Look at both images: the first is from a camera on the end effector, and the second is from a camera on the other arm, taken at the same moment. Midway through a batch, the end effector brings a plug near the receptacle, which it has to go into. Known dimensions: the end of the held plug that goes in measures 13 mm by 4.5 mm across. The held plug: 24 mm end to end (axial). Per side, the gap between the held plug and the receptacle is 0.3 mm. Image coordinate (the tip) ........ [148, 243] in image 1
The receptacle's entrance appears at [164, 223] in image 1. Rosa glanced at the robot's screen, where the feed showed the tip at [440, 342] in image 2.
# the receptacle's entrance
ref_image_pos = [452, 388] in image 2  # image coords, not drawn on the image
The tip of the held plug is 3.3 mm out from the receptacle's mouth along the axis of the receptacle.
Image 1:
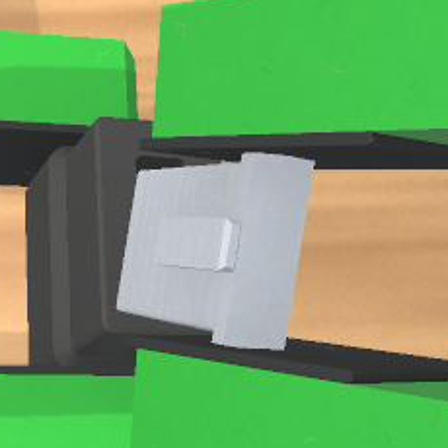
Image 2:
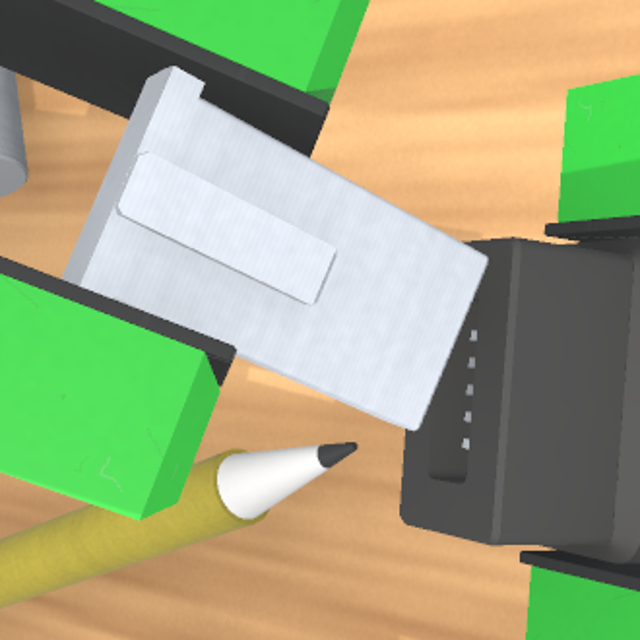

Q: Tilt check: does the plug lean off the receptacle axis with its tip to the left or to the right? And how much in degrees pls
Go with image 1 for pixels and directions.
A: Left, 3 degrees
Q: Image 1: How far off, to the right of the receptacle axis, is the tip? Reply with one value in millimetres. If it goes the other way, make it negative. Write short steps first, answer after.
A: Tip at [148, 243], receptacle at [164, 223]
Gap along the axis ≈ 3.3 mm
Pushed straight in, it lands at [137, 253]
Its miss has a component of 27.7 px to the left
Scale that way ≈ 9.97 px/mm
Offset = 27.7 / 9.97 = 2.8 mm
=> -2.8
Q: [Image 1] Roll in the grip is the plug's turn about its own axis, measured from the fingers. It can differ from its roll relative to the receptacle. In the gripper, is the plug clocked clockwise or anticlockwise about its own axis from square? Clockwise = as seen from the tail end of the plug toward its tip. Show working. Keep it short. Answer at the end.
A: Across its tip, its midline runs from [137, 313] to [159, 174]
Square in the fingers, that would run from [143, 314] to [153, 173]
So it's rolled about 6° clockwise
=> Clockwise
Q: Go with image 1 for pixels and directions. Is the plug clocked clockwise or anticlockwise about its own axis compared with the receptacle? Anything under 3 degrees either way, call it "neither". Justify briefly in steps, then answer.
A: Across its tip, its midline runs from [137, 313] to [159, 174]
Matched to the receptacle, that would run from [144, 314] to [152, 173]
So it's rolled about 6° clockwise
=> Clockwise
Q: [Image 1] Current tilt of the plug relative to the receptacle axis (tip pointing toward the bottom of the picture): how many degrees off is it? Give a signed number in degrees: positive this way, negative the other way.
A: -18
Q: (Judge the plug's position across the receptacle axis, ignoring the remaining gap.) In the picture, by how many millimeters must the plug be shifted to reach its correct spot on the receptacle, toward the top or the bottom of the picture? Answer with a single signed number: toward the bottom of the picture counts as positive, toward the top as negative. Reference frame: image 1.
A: -3.2 mm
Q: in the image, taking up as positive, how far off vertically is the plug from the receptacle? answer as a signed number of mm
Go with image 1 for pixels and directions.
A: -3.2 mm
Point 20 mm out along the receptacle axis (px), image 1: [247, 149]
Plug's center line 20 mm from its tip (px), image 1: [242, 250]
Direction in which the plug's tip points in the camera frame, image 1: [-0.32, -0.05, 0.95]
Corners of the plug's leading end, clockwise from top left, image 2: [460, 255], [492, 257], [419, 433], [389, 423]
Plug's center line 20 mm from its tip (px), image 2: [181, 214]
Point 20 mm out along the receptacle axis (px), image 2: [194, 369]
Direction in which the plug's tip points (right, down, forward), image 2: [0.77, 0.34, 0.53]
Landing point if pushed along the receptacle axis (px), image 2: [478, 345]
